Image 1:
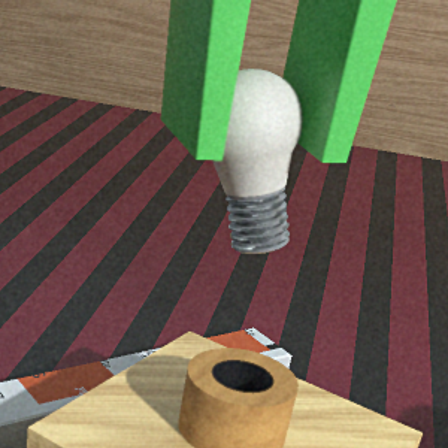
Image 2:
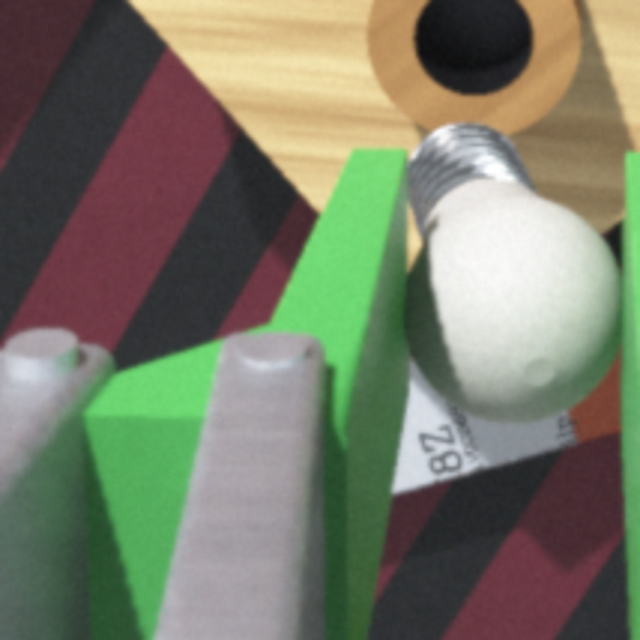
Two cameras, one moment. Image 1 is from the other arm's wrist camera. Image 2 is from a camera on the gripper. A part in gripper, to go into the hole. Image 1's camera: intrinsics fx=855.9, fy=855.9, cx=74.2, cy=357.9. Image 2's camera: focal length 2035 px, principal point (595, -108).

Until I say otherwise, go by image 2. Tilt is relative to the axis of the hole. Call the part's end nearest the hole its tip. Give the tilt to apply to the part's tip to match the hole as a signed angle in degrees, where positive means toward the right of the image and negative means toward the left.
+15°
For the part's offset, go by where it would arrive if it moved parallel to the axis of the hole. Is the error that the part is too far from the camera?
Yes
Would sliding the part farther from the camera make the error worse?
Yes
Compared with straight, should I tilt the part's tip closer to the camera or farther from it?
Farther from the camera.
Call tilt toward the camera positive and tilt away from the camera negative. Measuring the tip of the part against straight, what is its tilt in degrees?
+5°
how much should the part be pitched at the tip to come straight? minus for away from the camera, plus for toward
-5°
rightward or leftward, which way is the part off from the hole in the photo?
rightward
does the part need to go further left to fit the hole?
yes
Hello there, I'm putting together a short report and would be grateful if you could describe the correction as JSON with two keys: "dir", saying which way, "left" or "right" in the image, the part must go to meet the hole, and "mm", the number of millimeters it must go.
{"dir": "left", "mm": 0.9}
